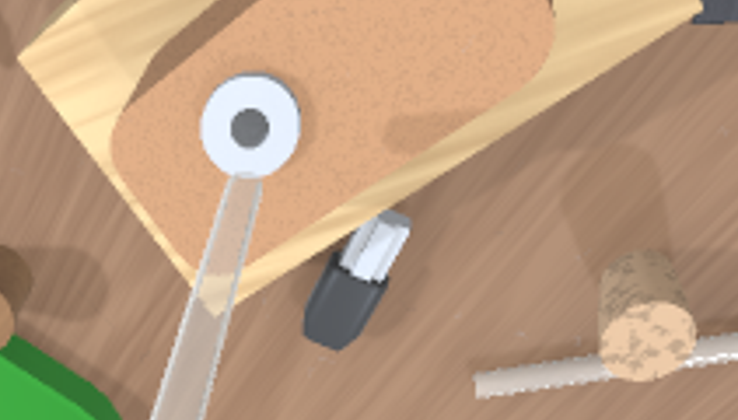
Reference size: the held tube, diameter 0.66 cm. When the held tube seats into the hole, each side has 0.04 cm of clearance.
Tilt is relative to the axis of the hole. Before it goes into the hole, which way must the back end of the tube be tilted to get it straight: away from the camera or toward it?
The back end must be tilted 3° away from the camera.
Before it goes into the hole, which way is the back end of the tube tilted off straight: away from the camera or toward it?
The back end is tilted 3° toward the camera.
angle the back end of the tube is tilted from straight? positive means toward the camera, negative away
+3°
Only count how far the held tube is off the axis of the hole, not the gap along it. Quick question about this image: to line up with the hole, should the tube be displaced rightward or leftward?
It should be displaced leftward.
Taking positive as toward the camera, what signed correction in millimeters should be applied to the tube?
+2.6 mm
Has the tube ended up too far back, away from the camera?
Yes
